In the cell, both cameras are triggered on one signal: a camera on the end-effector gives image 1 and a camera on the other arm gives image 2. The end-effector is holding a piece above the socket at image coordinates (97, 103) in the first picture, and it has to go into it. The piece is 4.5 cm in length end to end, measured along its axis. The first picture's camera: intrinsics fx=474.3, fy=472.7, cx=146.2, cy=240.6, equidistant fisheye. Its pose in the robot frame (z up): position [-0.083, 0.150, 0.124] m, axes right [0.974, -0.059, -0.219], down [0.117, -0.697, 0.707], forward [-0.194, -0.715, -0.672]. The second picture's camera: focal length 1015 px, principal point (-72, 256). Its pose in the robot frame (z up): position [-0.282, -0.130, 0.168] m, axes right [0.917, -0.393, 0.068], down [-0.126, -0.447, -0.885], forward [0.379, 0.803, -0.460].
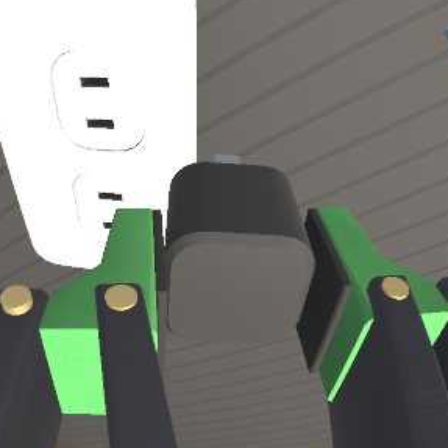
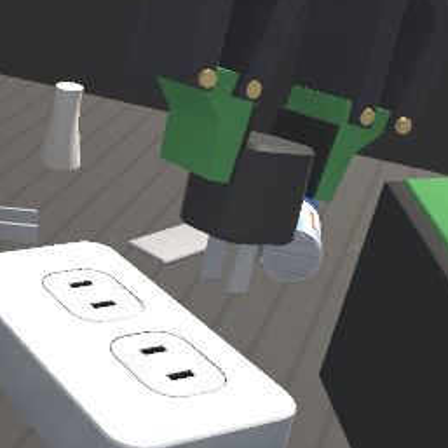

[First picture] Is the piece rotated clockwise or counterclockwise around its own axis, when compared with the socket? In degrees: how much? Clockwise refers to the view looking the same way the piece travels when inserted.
Clockwise, 2 deg
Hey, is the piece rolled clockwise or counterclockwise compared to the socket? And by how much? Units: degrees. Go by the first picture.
Clockwise, 2 deg
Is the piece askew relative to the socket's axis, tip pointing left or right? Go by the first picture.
Left
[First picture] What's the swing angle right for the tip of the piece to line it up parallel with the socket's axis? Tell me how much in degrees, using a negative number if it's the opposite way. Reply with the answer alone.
5
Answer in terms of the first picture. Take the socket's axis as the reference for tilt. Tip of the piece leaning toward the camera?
No
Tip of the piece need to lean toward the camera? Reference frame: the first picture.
Yes
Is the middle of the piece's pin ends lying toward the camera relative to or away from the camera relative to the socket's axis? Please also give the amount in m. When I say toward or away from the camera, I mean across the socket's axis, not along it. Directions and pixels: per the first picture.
Away, 0.005 m
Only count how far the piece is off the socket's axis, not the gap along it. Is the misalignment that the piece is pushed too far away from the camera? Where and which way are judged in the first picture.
Yes
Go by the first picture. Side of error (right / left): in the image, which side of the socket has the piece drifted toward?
Right
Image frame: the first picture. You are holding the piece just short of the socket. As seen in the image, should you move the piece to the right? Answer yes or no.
No
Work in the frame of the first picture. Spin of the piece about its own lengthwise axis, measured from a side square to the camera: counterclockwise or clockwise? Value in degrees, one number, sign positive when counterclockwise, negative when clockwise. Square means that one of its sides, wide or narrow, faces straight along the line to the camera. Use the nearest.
-11
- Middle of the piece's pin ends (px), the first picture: (224, 178)
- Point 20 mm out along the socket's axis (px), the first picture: (71, 145)
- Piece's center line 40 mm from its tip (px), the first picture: (234, 281)
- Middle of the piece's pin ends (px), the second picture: (222, 286)
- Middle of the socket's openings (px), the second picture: (91, 294)
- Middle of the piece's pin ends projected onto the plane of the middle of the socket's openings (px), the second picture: (218, 304)
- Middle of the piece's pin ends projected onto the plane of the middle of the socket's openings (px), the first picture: (226, 164)
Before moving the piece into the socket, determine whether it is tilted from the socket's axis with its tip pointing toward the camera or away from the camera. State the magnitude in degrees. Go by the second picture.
Toward, 12 deg
